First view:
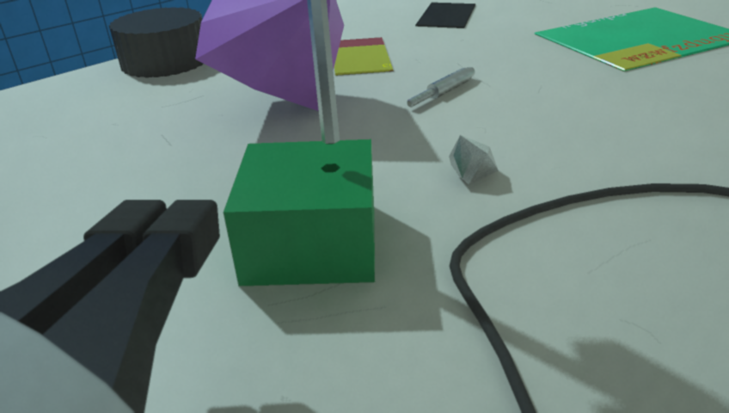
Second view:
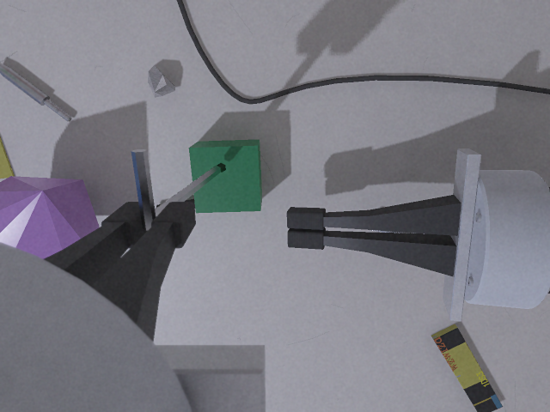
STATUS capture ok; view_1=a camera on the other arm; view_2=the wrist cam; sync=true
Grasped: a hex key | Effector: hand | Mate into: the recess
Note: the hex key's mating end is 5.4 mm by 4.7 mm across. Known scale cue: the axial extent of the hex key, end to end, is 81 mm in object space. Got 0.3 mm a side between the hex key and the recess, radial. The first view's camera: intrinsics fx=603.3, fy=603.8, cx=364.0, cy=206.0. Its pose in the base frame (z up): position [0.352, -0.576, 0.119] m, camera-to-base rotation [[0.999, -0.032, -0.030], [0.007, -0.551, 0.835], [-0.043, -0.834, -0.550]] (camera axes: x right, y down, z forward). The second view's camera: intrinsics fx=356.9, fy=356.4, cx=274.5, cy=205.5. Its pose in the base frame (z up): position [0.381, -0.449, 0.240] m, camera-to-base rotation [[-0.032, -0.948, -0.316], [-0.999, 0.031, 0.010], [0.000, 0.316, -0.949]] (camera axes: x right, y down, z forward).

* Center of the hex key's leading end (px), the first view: x=330, y=142
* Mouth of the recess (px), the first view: x=330, y=168
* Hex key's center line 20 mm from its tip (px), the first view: x=324, y=75
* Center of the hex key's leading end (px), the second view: x=216, y=169
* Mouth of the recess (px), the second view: x=221, y=167
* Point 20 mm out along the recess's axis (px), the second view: x=216, y=175
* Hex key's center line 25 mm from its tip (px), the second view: x=200, y=181
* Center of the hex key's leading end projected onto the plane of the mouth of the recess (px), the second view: x=219, y=166
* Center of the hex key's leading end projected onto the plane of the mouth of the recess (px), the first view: x=332, y=165
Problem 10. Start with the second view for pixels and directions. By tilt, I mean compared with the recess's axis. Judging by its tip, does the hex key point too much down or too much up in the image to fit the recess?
up
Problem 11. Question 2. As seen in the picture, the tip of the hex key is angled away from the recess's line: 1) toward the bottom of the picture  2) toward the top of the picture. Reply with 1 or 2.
2
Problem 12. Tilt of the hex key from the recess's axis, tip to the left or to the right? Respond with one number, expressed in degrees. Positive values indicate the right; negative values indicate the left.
10.6
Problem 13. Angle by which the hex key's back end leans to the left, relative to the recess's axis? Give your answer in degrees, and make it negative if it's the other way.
10.6
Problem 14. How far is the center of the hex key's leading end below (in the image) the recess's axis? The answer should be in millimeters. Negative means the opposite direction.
-1
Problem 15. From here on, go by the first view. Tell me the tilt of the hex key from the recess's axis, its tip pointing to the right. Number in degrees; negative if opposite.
0.9
